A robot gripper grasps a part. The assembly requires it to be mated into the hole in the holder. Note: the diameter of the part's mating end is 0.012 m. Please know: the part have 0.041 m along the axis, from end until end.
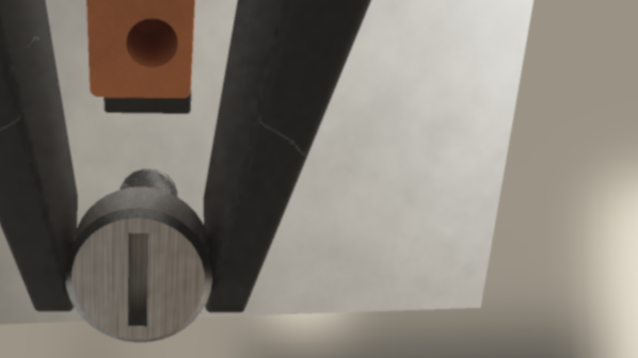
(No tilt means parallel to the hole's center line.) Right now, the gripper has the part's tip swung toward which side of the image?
Right

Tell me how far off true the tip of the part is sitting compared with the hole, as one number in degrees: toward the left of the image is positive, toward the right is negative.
-2°

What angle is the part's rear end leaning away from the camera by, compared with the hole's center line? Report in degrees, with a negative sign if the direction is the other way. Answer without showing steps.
-15

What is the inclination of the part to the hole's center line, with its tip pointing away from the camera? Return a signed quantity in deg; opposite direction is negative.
15

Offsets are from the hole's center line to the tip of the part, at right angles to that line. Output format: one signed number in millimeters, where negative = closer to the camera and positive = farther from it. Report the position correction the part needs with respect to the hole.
-10.1

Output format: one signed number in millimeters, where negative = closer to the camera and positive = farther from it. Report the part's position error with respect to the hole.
10.1
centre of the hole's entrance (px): (152, 43)
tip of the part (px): (148, 196)
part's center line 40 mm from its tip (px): (138, 277)
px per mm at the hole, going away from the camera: 4.0
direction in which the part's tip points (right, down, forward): [0.03, -0.39, 0.92]
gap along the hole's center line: 50.4 mm
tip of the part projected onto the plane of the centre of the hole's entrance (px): (148, 82)
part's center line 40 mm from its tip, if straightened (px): (148, 333)
